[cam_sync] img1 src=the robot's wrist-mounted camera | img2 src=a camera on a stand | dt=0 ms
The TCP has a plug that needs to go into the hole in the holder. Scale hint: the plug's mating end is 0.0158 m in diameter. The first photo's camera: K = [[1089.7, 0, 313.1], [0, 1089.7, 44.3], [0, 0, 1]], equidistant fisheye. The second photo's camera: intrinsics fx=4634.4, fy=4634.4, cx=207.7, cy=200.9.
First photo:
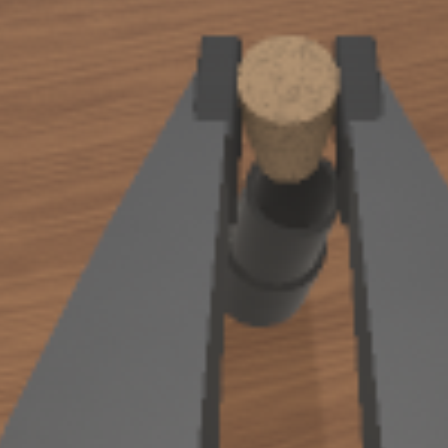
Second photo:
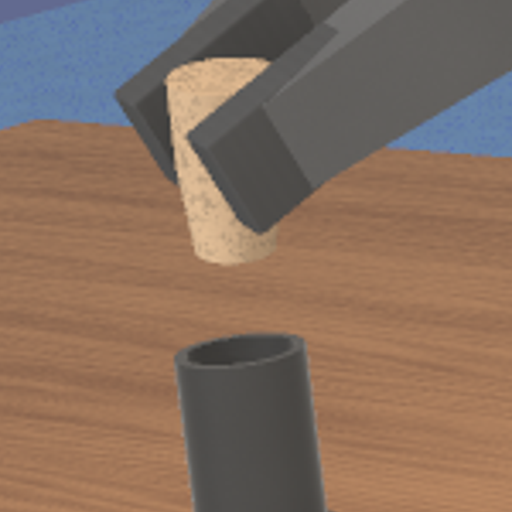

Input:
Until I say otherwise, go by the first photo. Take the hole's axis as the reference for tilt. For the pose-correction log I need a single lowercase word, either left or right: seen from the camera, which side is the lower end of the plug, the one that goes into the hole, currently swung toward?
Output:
right
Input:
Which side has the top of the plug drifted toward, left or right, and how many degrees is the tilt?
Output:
Left, 9°
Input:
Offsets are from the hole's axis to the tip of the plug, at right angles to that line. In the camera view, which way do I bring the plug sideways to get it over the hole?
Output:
To the right
